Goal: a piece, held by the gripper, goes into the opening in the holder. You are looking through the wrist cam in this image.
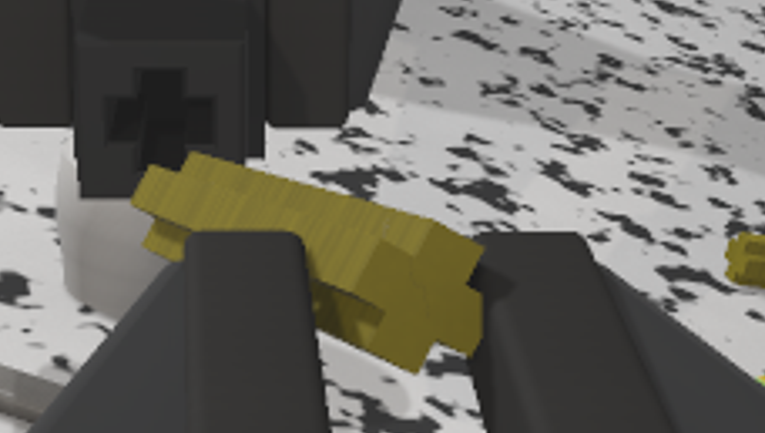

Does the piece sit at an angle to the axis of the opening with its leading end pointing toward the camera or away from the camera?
Away

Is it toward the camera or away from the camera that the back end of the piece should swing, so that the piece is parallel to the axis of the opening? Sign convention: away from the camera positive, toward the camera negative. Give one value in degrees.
16

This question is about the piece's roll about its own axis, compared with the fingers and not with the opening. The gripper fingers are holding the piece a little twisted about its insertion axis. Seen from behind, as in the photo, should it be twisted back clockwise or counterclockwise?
Counterclockwise

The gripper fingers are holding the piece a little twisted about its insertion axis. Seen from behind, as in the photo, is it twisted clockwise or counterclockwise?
Clockwise

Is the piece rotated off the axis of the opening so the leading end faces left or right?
Left

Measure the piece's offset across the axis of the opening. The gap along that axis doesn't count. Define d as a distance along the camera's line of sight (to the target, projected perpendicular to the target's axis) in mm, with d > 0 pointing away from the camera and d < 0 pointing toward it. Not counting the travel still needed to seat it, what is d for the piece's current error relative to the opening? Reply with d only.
3

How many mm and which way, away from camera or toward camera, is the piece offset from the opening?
3 mm away from the camera.

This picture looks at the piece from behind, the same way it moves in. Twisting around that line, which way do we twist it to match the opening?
Counterclockwise.

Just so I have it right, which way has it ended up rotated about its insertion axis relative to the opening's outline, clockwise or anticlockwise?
Clockwise
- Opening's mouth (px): (160, 122)
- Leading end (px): (184, 208)
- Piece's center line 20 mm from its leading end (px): (268, 240)
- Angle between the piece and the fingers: 21°
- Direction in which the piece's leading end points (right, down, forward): [-0.23, -0.11, 0.97]
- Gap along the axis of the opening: 10 mm
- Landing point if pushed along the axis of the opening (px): (189, 164)
